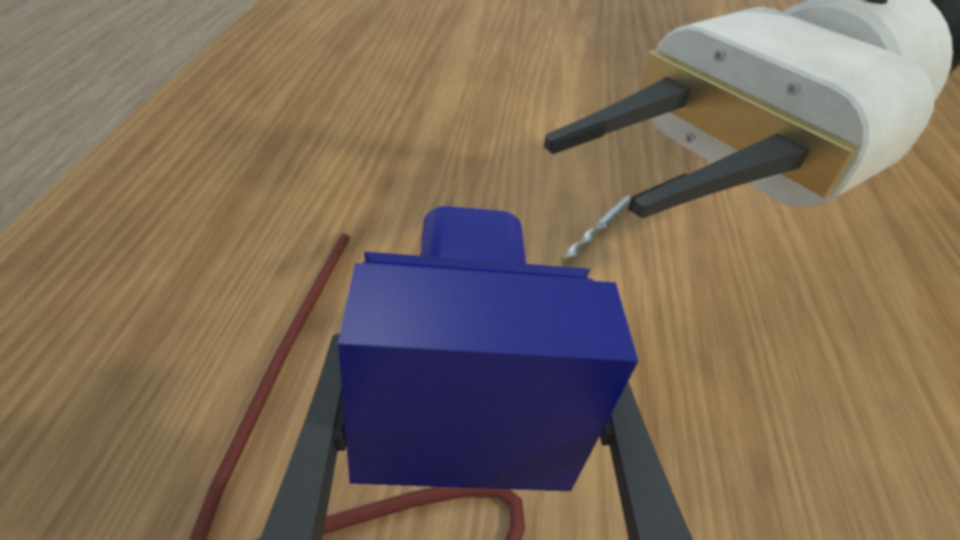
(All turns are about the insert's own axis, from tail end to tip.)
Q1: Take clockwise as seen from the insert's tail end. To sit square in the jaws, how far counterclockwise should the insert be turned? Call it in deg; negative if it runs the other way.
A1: 7
